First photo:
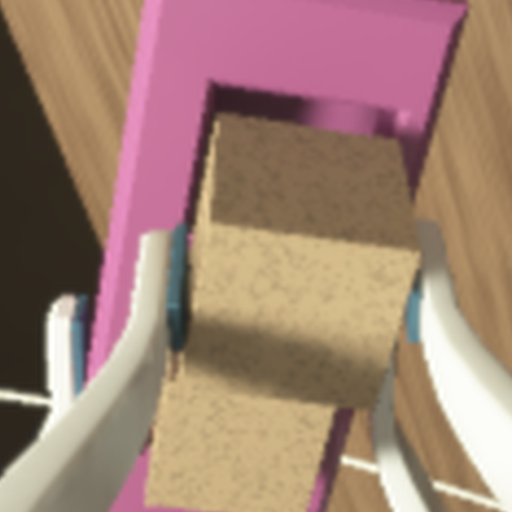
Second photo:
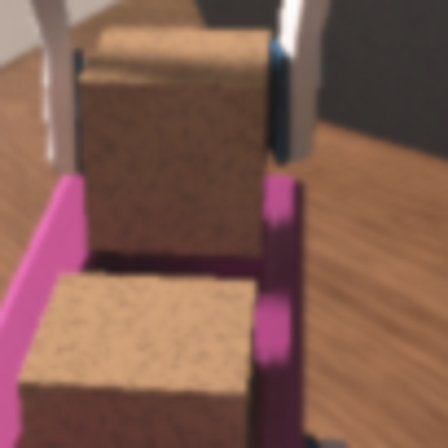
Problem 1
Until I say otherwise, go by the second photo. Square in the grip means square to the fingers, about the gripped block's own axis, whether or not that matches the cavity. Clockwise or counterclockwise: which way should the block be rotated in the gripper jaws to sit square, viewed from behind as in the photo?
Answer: Counterclockwise
